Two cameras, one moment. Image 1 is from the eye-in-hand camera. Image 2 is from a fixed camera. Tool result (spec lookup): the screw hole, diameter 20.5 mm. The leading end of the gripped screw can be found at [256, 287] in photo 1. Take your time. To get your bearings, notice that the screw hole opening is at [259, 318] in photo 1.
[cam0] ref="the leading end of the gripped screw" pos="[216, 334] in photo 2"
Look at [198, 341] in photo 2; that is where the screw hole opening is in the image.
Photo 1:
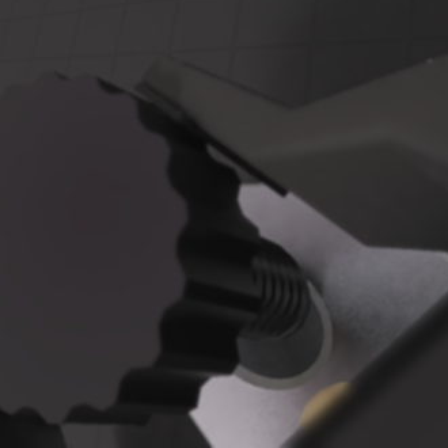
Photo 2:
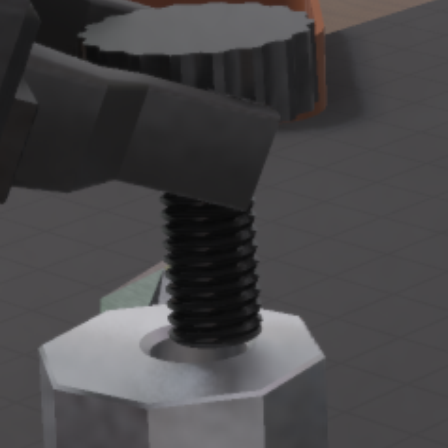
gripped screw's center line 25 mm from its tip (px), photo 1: [185, 268]
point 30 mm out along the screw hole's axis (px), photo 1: [176, 291]
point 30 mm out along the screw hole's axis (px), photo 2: [192, 204]
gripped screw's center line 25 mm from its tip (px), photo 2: [208, 218]
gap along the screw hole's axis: 2.9 mm
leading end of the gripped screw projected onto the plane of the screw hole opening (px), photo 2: [216, 347]
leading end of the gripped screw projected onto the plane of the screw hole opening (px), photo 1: [263, 289]
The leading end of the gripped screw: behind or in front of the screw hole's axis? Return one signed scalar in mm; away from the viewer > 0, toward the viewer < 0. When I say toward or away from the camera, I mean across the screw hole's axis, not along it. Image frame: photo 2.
-4.2
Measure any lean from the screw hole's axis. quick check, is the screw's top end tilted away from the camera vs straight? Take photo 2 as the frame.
yes
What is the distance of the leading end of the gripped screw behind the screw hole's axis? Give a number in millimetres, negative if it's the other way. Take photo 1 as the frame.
+0.2
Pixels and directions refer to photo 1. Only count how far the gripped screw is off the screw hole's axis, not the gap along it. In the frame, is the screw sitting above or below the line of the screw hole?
Above
